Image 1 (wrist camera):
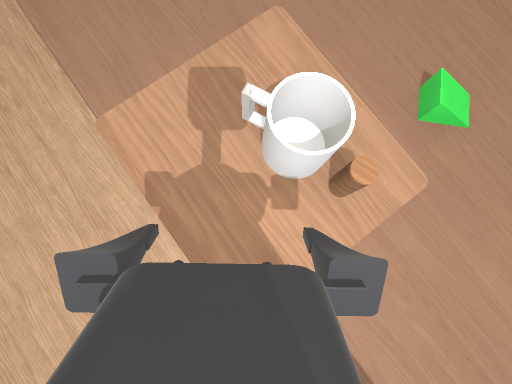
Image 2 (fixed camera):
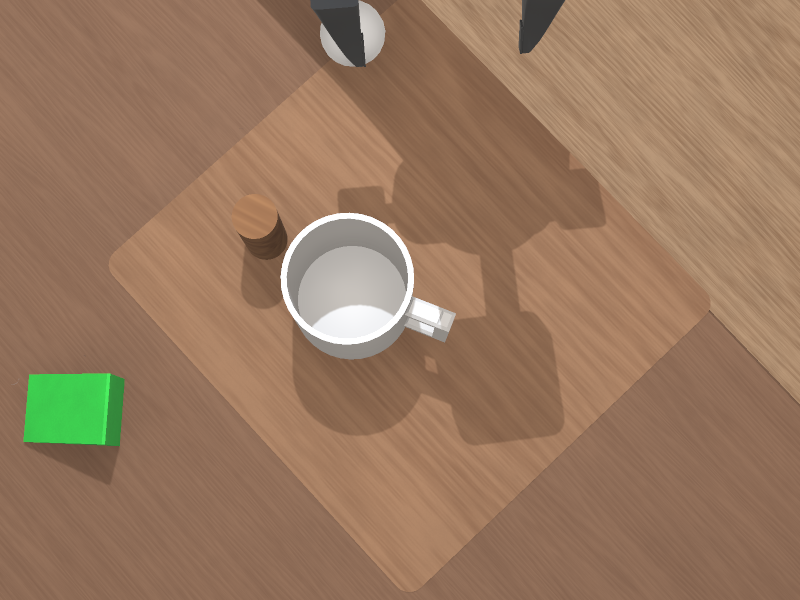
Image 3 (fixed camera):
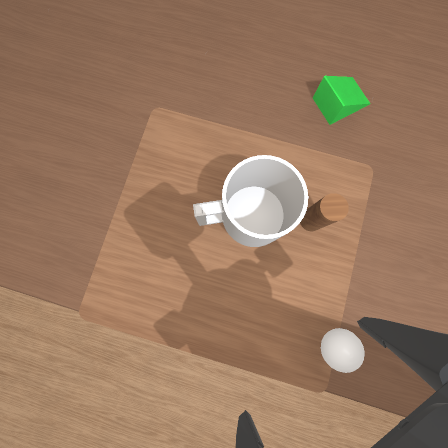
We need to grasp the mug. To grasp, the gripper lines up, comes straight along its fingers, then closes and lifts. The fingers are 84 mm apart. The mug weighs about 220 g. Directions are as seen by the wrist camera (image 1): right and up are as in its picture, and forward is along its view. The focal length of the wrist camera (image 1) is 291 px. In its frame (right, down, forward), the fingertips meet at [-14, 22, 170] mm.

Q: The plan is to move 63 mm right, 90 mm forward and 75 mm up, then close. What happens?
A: It's held firmly, and lifts cleanly.

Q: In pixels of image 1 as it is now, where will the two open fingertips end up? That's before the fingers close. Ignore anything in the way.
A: [263, 131] and [356, 134]

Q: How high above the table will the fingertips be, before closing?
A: 82 mm

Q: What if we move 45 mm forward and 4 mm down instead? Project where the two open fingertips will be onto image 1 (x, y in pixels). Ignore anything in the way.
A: [179, 226] and [293, 228]

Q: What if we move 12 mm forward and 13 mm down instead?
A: [165, 246] and [300, 249]

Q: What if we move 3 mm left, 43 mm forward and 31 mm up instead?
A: [174, 178] and [289, 181]

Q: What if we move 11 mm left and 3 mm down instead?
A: [139, 233] and [284, 236]

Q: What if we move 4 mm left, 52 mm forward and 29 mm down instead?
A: [176, 257] and [287, 259]

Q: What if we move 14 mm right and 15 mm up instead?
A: [183, 203] and [327, 206]

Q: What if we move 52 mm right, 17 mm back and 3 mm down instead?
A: [248, 238] and [407, 242]

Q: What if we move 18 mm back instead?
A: [146, 233] and [308, 236]
